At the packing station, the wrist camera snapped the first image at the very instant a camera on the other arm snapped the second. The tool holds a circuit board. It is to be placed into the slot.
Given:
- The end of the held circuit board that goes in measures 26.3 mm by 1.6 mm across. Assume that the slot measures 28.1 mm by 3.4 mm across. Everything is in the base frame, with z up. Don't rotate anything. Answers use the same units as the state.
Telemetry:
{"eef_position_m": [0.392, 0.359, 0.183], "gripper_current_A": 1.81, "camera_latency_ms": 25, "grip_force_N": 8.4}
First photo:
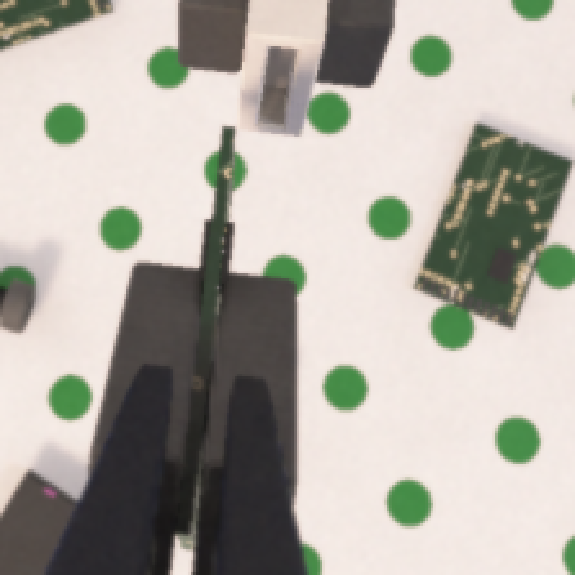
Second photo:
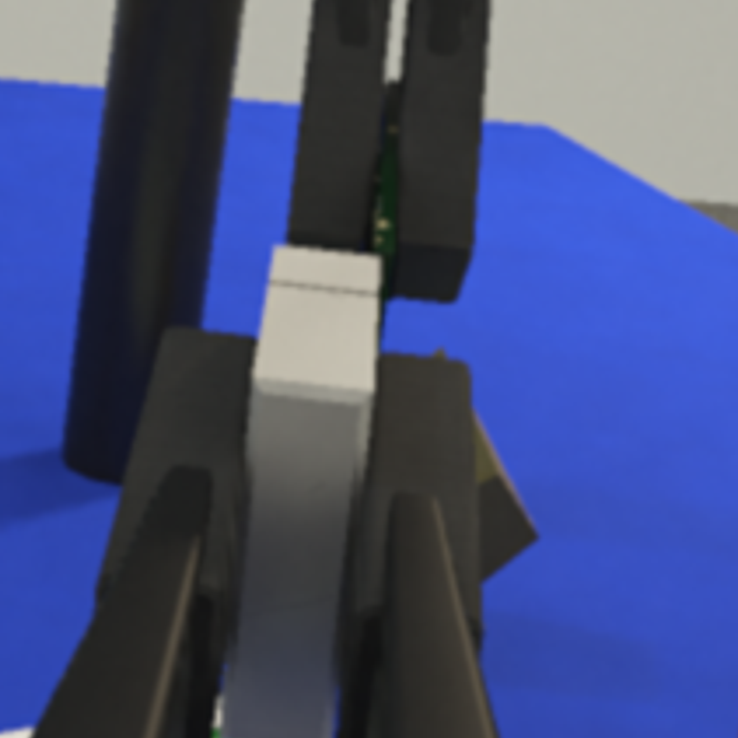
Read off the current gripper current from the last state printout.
1.81 A
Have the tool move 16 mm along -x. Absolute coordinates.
[0.376, 0.359, 0.183]
